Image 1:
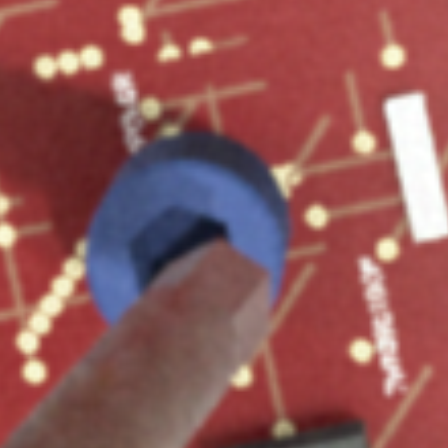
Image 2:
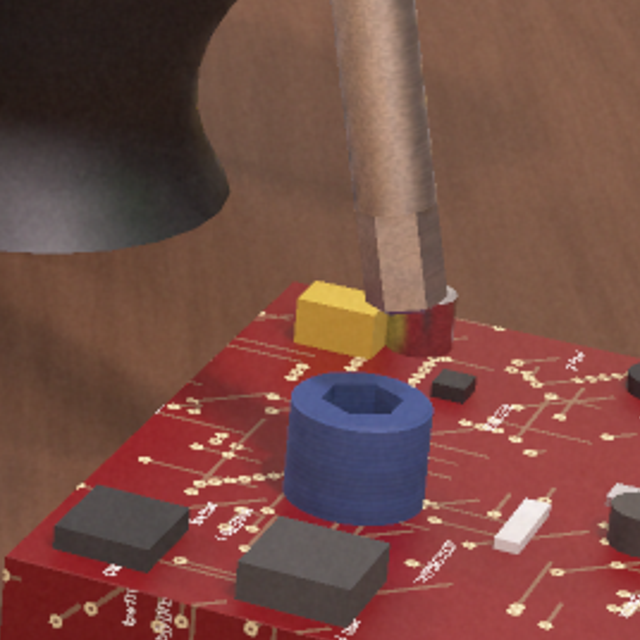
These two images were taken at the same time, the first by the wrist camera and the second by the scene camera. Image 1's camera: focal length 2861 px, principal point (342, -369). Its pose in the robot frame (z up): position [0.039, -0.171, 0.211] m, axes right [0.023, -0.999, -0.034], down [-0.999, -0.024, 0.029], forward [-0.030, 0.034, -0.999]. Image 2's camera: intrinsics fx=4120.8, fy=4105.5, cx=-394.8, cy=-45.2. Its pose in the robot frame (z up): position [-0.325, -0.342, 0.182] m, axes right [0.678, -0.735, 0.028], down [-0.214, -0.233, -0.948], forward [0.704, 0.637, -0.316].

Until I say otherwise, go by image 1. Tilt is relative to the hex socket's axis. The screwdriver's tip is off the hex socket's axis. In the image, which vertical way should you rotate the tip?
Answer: Down
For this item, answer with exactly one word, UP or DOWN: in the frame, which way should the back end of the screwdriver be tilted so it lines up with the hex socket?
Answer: UP
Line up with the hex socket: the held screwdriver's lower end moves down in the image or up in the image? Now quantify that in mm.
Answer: Down, 1 mm
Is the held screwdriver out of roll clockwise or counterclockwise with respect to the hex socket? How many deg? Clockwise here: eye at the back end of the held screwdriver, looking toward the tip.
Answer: Clockwise, 13°
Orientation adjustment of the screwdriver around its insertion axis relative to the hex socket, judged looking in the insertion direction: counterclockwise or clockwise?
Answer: counterclockwise
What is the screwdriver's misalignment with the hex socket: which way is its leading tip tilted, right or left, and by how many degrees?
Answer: Right, 11 degrees
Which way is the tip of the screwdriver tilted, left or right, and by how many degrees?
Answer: Right, 11 degrees
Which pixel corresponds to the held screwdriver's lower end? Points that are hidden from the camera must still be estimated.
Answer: (222, 295)
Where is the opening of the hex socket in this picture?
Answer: (183, 261)
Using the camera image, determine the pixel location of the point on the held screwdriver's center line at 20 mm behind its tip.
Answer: (130, 405)
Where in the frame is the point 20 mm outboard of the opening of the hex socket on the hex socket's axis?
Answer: (153, 344)
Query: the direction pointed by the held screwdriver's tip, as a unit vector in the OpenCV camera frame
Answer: [0.22, -0.09, 0.97]
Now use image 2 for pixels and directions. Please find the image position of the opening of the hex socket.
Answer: (362, 398)
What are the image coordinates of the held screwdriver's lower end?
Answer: (407, 303)
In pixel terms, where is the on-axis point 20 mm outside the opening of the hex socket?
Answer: (380, 204)
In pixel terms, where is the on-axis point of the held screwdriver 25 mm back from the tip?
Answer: (378, 50)
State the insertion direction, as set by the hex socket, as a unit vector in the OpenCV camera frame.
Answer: [-0.03, 0.95, 0.32]
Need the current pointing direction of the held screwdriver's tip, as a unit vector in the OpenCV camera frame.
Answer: [0.15, 0.96, 0.24]
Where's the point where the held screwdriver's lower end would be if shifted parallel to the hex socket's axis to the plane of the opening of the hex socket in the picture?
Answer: (396, 407)
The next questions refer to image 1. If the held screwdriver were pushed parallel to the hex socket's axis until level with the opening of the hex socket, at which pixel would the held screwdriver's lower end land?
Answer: (234, 253)
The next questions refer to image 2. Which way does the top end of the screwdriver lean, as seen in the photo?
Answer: Left
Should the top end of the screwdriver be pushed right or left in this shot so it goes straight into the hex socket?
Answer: Right.
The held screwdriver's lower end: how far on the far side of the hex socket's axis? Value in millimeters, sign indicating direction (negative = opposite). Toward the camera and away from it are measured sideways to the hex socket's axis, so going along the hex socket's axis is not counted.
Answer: -1
